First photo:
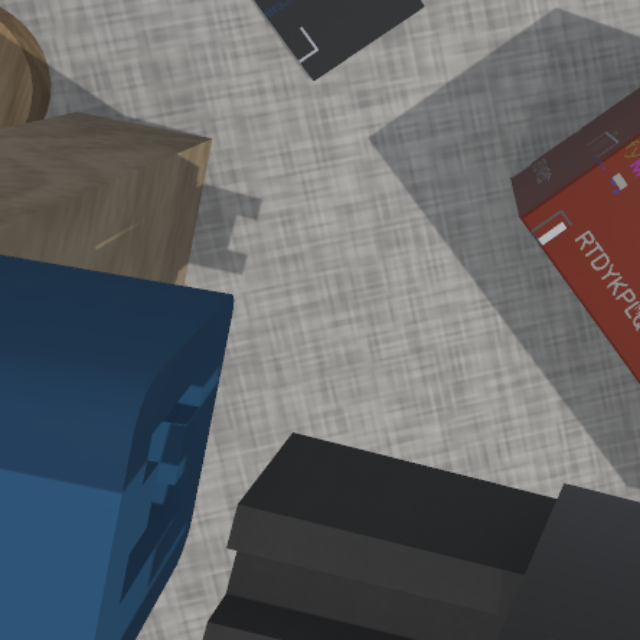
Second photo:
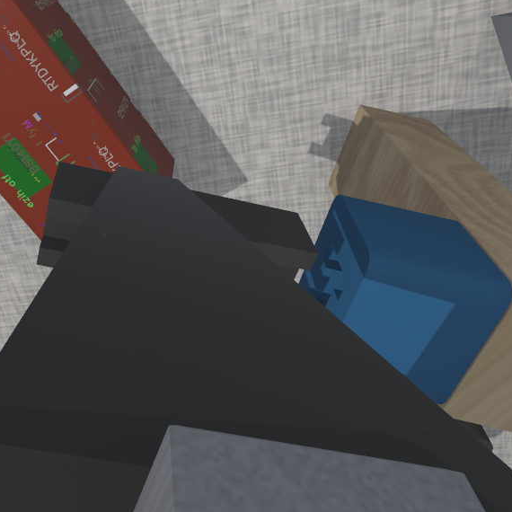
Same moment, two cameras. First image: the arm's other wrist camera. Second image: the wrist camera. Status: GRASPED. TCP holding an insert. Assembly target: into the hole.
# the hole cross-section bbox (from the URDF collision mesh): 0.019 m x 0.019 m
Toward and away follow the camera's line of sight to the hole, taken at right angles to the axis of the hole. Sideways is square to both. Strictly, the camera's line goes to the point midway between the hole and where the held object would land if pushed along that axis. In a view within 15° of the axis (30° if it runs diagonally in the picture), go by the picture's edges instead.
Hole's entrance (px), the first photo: (167, 474)
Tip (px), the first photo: (248, 538)
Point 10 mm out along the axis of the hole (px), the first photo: (256, 486)
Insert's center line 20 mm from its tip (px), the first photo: (415, 579)
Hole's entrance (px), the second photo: (324, 289)
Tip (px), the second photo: (293, 261)
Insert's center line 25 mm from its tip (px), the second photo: (198, 242)
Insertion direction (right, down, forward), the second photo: [0.98, 0.22, -0.01]
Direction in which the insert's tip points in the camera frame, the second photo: [0.97, 0.21, 0.12]
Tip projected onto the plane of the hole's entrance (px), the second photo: (333, 270)
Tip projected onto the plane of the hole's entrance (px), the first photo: (156, 527)

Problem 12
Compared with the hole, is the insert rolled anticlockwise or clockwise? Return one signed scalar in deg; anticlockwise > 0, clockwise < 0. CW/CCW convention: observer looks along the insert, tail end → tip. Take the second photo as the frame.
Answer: -1

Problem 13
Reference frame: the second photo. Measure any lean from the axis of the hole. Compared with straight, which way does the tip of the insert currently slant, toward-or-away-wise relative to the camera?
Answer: Away from the camera

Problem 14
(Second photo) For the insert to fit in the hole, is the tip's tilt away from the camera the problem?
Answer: Yes

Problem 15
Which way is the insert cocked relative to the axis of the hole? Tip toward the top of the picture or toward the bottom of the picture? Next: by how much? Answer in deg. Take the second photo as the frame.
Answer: 1 degree up

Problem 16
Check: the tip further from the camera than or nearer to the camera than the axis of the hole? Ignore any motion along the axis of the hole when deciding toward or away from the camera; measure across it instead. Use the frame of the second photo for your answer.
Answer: Nearer

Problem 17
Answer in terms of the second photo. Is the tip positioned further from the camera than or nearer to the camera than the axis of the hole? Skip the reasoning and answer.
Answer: Nearer
